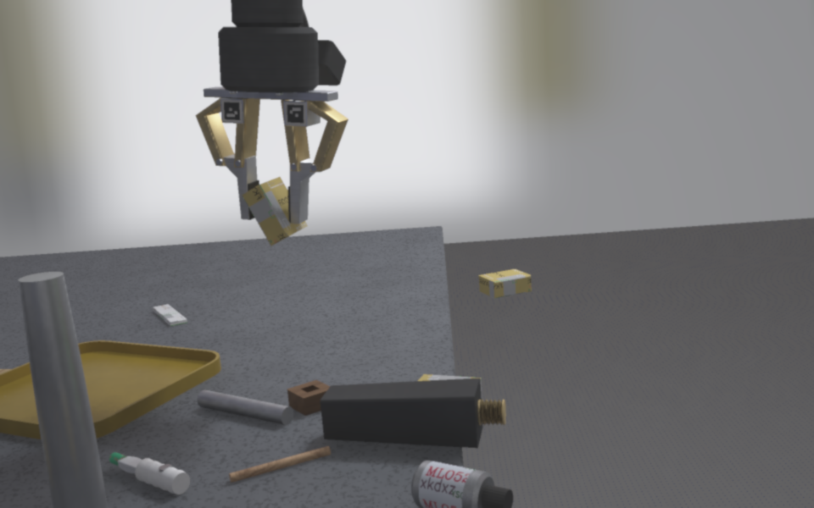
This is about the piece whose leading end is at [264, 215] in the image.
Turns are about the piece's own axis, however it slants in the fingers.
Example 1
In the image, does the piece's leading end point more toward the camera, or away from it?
Toward

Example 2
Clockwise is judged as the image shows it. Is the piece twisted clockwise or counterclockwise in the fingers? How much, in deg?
Counterclockwise, 31°

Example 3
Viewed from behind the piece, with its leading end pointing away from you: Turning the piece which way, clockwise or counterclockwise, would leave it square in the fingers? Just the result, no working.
Counterclockwise

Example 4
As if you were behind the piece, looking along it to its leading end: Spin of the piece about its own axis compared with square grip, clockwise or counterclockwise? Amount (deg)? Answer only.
Clockwise, 31°

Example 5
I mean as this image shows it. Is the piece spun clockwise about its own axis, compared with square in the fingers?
No
